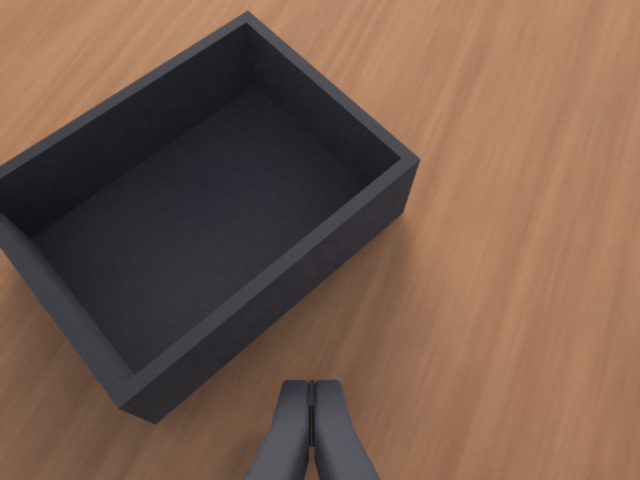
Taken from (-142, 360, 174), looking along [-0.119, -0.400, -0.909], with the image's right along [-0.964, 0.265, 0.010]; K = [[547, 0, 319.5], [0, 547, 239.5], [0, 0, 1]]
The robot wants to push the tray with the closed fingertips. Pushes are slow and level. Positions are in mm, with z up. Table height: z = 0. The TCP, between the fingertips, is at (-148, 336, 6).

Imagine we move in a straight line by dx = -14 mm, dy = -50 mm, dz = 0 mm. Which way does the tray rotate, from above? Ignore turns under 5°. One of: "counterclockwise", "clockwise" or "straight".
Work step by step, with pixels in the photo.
The push goes from (311, 399) to (314, 239).
In the photo, it goes mostly up.
The center of mass is at (207, 210). Projected to the push's height, it's at (210, 218).
The push's line passes right of the center of mass.
Pushing up, right of the center of mass, turns it counterclockwise.
Answer: counterclockwise

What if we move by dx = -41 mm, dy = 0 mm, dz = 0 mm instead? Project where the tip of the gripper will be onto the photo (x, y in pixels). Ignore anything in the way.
(441, 363)
